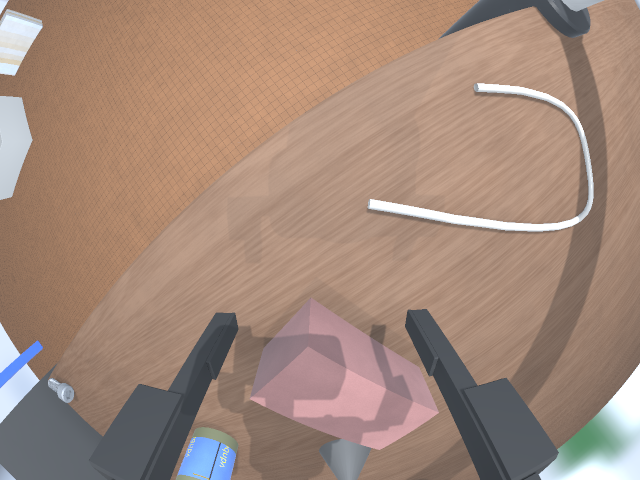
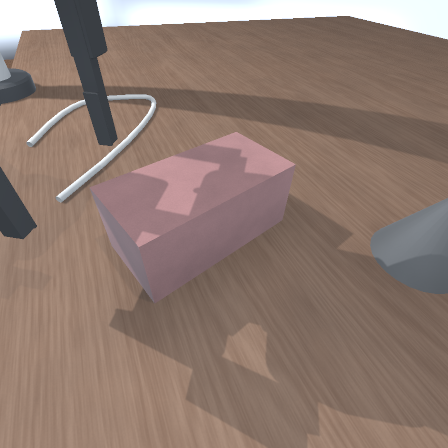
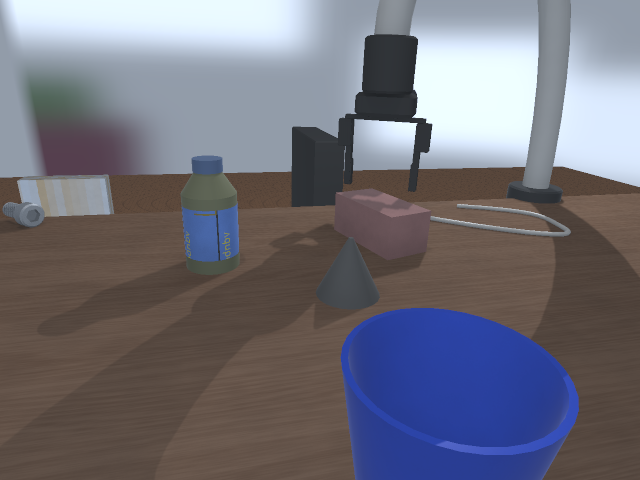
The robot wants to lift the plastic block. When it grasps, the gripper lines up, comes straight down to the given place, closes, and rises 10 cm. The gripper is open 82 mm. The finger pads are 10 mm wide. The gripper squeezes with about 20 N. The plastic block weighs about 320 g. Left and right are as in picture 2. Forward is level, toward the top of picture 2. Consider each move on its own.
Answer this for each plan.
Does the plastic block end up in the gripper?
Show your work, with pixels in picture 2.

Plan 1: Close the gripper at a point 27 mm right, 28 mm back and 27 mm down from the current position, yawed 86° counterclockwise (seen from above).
Open fingertips: (56, 230) and (179, 257)
Their height above the table: 24 mm
Way in: a finger hits the plastic block at (181, 218).
Answer: No.

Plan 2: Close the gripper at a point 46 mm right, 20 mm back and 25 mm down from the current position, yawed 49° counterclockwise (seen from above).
Open fingertips: (120, 198) and (185, 274)
Their height above the table: 26 mm
Way in: clear.
The fingers overlap it by 26 mm from their tips.
Width at the pads: 58 mm
Once gripped, the pads press on it head-on.
Weight: about 320 g
Center of mass: (200, 206), 40 mm horizontally from the middle of where it's gripped
The pads can hold that.
Answer: Yes.

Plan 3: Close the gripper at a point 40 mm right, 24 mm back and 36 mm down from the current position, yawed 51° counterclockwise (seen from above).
Open fingertips: (113, 215) and (179, 291)
Their height above the table: 14 mm
Way in: clear.
The fingers overlap it by 37 mm from their tips.
Width at the pads: 58 mm
Once gripped, the pads press on it head-on.
Weight: about 320 g
Center of mass: (200, 206), 47 mm horizontally from the middle of where it's gripped
The pads can hold that.
Answer: Yes.

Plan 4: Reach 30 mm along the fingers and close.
Open fingertips: (52, 262) and (115, 180)
Their height above the table: 21 mm
Way in: clear.
Between the pads: nothing. They close 9 mm to the side of it.
Answer: No.

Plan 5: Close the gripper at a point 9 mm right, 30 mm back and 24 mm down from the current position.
Open fingertips: (39, 303) and (114, 198)
Their height above the table: 27 mm
Way in: clear.
The fingers overlap it by 25 mm from their tips.
They only catch its edge, so the first finger pushes it aside.
Answer: No.

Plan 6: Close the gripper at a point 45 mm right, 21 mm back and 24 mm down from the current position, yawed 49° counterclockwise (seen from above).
Open fingertips: (119, 199) and (184, 276)
Their height above the table: 27 mm
Way in: clear.
The fingers overlap it by 25 mm from their tips.
Width at the pads: 58 mm
Once gripped, the pads press on it head-on.
Weight: about 320 g
Center of mass: (200, 206), 41 mm horizontally from the middle of where it's gripped
The pads can hold that.
Answer: Yes.

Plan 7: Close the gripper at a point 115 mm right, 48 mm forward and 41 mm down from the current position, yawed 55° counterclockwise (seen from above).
Open fingertips: (217, 169) and (291, 213)
Their height above the table: 9 mm
Way in: clear.
The fingers overlap it by 42 mm from their tips.
Width at the pads: 58 mm
Once gripped, the pads press on it head-on.
Weight: about 320 g
Center of mass: (200, 206), 57 mm horizontally from the middle of where it's gripped
The pads can hold that.
Answer: Yes.

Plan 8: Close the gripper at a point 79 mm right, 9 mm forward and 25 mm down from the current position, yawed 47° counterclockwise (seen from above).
Open fingertips: (175, 176) and (243, 239)
Their height above the table: 26 mm
Way in: clear.
The fingers overlap it by 26 mm from their tips.
Width at the pads: 59 mm
Once gripped, the pads press on it head-on.
Weight: about 320 g
Center of mass: (200, 206), 4 mm horizontally from the middle of where it's gripped
The pads can hold that.
Answer: Yes.
